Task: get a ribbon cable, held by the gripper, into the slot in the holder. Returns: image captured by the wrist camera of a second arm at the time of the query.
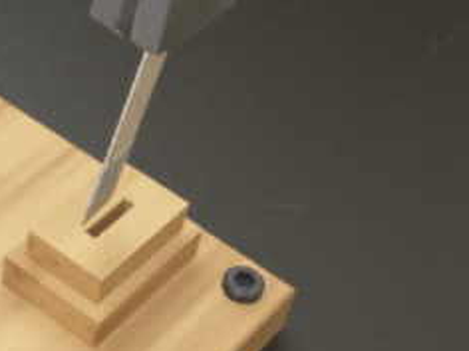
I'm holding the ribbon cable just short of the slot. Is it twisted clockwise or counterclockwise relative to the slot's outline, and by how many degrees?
Counterclockwise, 8 degrees.

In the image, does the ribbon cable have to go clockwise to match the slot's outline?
Yes.

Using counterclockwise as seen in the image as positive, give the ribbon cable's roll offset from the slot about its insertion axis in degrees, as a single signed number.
8

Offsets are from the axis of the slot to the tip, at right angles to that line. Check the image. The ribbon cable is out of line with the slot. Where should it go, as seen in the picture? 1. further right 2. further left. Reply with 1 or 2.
1

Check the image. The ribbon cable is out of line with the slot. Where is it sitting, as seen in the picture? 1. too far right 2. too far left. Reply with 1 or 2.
2

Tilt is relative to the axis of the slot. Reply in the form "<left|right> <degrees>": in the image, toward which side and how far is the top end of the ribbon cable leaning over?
right 8

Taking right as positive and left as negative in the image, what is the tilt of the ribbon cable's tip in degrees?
-8°

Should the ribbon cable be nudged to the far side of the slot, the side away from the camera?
Yes

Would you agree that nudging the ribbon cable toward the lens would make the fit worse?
Yes

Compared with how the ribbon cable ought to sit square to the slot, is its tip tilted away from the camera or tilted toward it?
Toward it

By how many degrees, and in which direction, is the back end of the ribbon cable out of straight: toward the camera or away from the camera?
3°, away from the camera

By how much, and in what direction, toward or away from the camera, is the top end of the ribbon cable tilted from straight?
3° away from the camera
